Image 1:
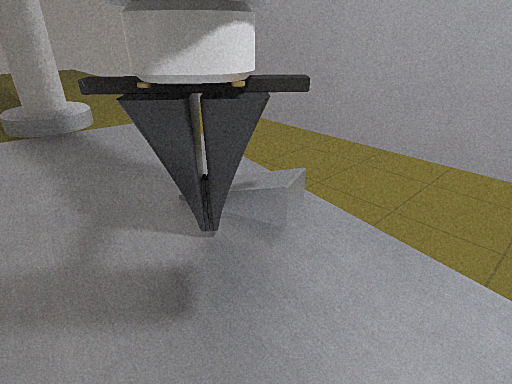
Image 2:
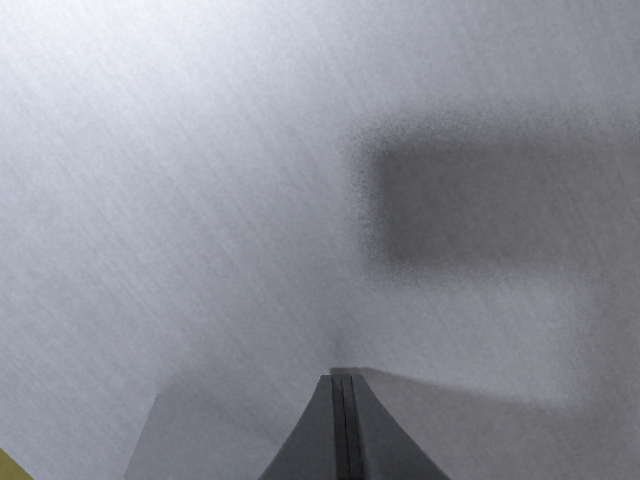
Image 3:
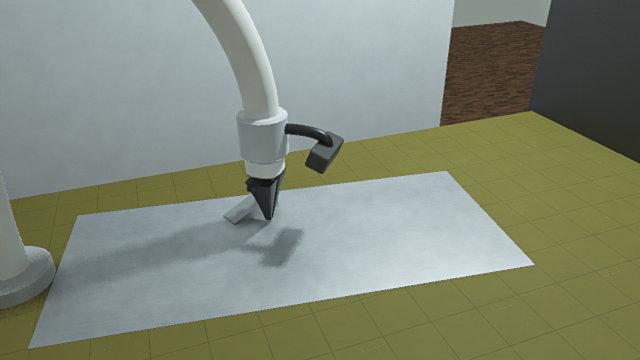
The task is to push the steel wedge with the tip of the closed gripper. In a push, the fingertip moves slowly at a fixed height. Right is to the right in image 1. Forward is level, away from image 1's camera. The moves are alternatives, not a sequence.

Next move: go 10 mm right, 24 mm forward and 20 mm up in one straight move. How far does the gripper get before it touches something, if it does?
All the way

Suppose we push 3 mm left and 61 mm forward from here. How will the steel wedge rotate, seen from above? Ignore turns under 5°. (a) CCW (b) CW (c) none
b

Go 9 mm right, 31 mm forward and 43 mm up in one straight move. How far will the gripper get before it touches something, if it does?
All the way

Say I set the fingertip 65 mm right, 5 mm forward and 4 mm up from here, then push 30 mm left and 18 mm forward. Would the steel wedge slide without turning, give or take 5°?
Yes.

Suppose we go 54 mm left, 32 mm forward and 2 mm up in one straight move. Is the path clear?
Yes

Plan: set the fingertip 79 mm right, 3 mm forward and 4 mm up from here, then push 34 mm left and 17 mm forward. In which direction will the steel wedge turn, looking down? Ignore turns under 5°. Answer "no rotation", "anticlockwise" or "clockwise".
no rotation

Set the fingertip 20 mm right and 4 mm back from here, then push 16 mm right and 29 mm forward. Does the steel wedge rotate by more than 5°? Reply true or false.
true

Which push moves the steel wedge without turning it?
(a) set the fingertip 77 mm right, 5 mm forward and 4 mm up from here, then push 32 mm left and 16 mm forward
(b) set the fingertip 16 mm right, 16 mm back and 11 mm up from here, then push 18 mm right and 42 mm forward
(a)

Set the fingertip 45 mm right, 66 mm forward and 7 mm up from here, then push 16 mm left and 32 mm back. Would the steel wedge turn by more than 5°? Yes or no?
Yes

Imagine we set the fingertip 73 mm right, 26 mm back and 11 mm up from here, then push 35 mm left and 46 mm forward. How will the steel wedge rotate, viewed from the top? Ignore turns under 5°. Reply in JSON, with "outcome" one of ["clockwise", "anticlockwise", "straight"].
{"outcome": "straight"}

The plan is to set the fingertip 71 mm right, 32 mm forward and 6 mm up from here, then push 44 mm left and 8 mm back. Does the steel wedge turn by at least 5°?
Yes.

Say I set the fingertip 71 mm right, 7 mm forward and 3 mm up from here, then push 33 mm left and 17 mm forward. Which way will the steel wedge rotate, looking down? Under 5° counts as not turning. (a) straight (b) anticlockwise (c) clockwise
a

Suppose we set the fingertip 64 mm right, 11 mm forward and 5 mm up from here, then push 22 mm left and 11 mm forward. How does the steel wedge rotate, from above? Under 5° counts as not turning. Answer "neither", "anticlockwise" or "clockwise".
neither
